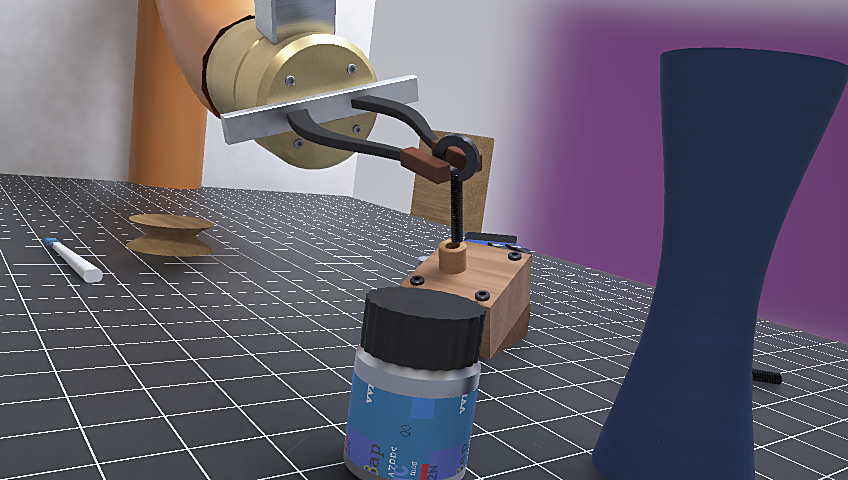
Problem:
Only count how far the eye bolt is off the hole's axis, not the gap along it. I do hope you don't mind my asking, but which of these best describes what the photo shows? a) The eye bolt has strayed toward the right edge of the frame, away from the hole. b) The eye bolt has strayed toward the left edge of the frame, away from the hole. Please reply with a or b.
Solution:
a
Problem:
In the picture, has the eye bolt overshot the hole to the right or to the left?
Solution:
It has overshot to the right.
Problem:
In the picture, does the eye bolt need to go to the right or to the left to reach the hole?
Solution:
It needs to go to the left.
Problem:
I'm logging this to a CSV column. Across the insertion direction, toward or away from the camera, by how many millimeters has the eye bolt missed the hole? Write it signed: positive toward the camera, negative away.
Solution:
-2
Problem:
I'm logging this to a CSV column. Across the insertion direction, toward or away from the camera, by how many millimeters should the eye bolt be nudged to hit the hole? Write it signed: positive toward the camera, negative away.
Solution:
2
